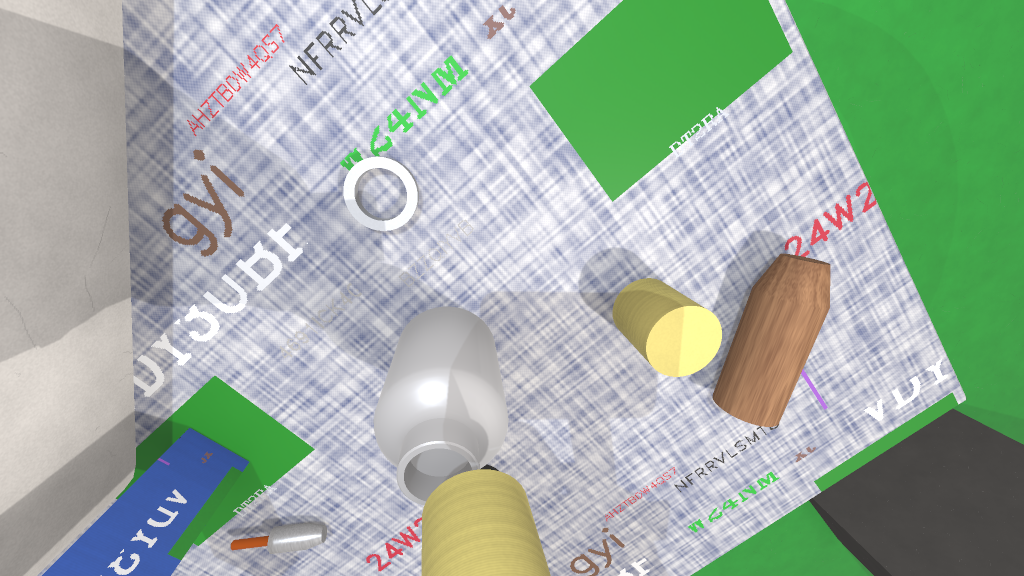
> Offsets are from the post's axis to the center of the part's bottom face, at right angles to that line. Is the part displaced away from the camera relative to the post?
Yes
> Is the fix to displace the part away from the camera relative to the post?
No
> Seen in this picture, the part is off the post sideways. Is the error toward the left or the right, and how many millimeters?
Toward the right, 9 mm
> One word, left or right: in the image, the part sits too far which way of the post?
right
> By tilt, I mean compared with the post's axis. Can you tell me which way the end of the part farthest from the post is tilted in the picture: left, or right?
Right
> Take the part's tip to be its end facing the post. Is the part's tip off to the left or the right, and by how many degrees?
The left, 5°
